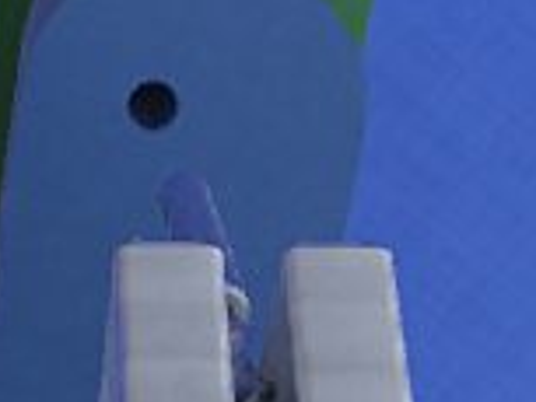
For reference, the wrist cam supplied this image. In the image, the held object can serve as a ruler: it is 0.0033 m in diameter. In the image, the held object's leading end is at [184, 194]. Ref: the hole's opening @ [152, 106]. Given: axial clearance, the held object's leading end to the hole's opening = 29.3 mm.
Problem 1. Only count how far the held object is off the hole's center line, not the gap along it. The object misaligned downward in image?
No
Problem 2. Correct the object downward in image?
Yes
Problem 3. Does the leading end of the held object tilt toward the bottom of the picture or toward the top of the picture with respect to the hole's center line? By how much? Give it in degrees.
Up, 1°
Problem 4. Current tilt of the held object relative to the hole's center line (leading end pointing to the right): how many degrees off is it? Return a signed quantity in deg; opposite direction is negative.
-1
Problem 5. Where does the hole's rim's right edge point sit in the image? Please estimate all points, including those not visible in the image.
[176, 106]
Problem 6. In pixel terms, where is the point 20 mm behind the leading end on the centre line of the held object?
[216, 299]
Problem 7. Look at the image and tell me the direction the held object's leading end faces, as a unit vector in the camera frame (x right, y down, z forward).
[0.00, -0.35, 0.94]
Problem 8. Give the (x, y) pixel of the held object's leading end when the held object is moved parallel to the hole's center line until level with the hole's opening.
[157, 96]
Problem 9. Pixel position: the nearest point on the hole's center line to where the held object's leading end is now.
[177, 206]
